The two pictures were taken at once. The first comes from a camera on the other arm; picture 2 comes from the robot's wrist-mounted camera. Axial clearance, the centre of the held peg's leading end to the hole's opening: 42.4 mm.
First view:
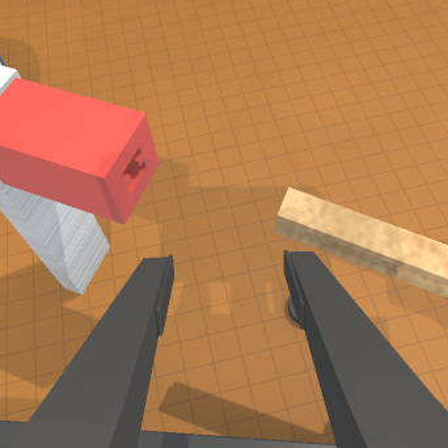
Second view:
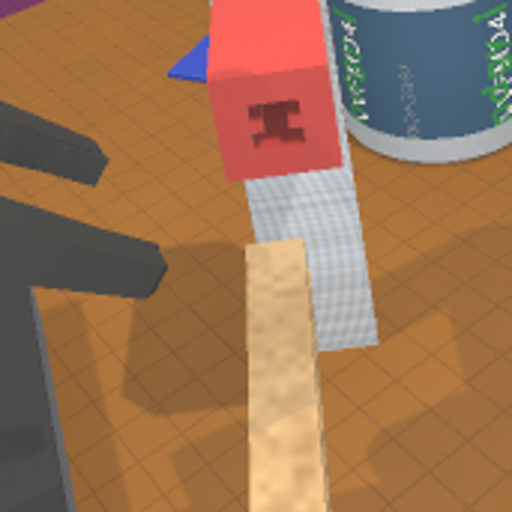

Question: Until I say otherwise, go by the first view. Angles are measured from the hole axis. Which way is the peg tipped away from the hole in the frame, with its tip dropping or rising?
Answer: rising
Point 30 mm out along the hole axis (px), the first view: x=235, y=201
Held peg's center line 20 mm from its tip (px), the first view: x=356, y=237
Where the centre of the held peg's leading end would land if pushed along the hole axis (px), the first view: x=132, y=164
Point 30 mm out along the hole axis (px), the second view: x=280, y=226
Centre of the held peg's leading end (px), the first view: x=280, y=209
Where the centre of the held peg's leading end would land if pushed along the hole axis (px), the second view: x=272, y=111

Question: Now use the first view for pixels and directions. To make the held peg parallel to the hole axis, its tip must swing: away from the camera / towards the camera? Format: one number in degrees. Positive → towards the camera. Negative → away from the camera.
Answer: -5.4

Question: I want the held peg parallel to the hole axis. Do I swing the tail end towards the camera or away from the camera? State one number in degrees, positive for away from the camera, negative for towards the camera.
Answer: -5.4
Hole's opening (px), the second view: x=276, y=125
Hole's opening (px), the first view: x=135, y=170

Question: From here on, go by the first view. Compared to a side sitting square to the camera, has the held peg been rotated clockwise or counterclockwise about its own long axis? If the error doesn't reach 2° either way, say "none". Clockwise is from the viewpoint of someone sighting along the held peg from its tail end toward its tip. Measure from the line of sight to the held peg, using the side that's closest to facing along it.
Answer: Clockwise
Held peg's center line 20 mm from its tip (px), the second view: x=285, y=374

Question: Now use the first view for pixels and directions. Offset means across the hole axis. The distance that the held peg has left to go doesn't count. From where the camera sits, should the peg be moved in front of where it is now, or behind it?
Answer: behind

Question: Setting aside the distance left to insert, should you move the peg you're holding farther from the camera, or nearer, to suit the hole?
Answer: Farther
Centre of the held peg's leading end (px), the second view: x=279, y=262
